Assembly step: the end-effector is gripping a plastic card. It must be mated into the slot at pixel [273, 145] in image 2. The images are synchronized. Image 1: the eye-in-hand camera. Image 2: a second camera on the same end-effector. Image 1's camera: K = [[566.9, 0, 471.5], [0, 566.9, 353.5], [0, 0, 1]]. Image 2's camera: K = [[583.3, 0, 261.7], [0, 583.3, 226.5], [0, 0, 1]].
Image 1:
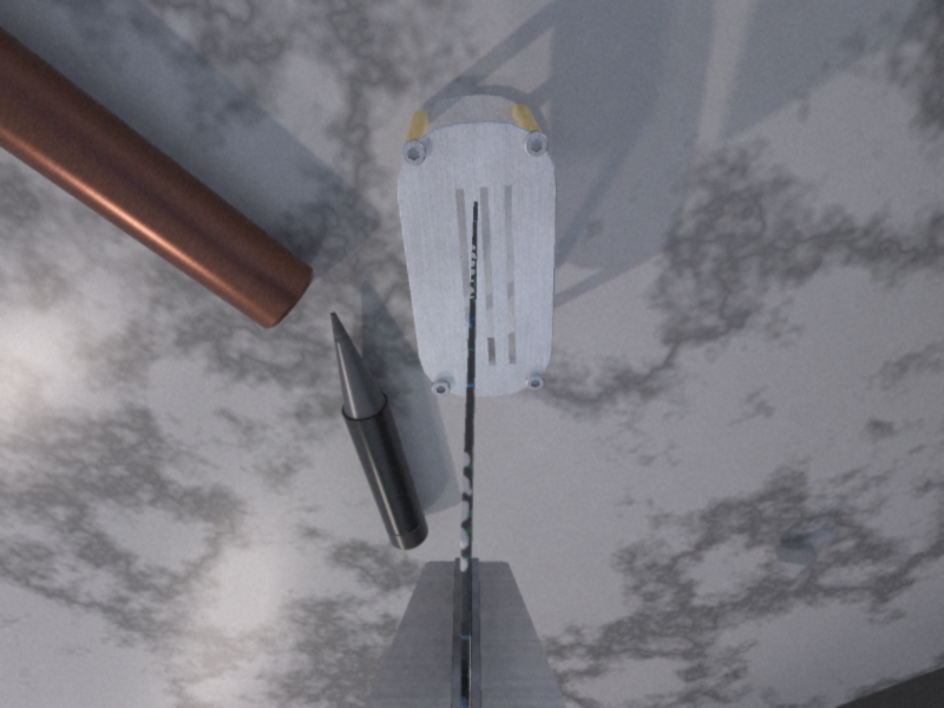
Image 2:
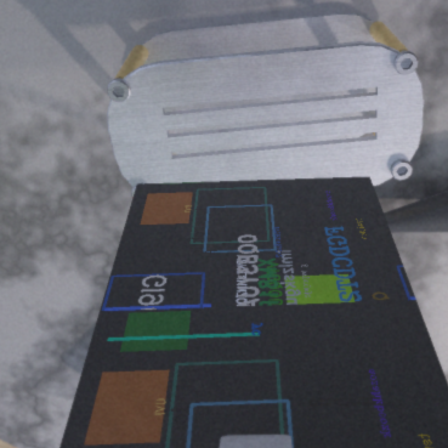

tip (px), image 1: (474, 311)
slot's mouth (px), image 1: (466, 286)
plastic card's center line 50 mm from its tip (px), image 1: (470, 462)
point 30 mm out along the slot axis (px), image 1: (469, 346)
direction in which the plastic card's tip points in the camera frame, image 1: [0.02, -0.57, 0.82]
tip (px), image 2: (253, 181)
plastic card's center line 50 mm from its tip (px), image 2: (259, 334)
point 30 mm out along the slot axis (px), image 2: (279, 199)
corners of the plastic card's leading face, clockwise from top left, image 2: (143, 183), (363, 176), (363, 179), (143, 186)
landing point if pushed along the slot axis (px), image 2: (252, 141)
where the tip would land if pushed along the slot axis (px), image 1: (471, 268)
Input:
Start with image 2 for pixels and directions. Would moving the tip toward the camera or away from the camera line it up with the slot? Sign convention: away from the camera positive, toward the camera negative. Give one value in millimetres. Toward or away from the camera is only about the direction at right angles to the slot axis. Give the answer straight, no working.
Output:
1.6
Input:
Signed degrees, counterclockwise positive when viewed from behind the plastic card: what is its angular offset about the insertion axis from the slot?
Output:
-3.9
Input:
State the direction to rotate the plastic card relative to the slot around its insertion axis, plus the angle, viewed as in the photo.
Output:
counterclockwise, 3.9°
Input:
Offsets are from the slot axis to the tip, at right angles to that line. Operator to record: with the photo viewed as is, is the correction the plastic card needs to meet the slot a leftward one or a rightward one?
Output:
Rightward
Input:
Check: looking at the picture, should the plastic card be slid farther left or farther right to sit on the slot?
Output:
Farther right
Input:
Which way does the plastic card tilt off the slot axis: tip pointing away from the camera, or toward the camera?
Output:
toward
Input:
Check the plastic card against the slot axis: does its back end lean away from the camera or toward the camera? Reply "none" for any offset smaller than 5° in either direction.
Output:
none
